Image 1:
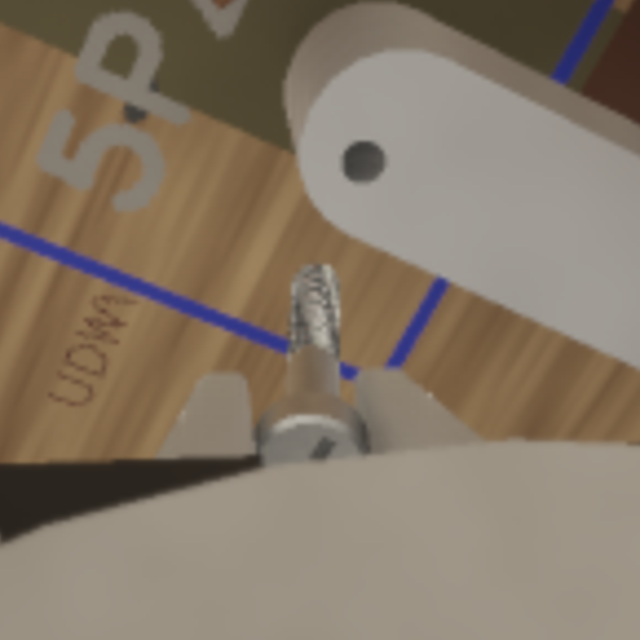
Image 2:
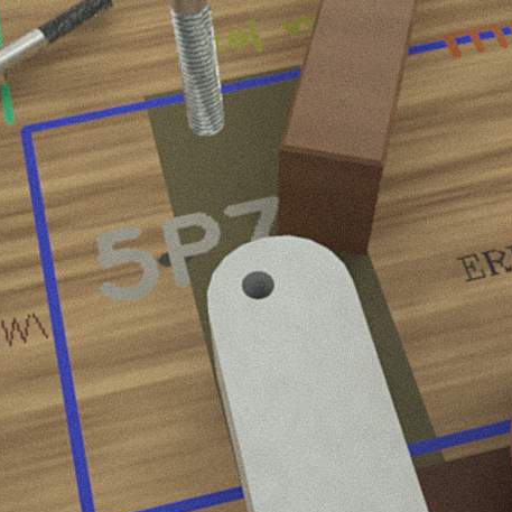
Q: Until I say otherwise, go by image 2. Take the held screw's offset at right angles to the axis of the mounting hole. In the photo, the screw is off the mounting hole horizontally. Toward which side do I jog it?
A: The right side
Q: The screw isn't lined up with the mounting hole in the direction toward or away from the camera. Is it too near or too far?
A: Too far
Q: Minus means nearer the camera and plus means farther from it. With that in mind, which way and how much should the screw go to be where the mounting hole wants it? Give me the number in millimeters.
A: -5.2 mm
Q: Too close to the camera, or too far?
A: Too far.
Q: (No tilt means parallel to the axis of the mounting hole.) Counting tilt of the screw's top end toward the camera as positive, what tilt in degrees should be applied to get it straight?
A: 5°
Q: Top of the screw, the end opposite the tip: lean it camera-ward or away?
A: Camera-ward
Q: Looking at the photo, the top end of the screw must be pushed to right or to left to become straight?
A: right
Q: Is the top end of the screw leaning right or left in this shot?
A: Left.
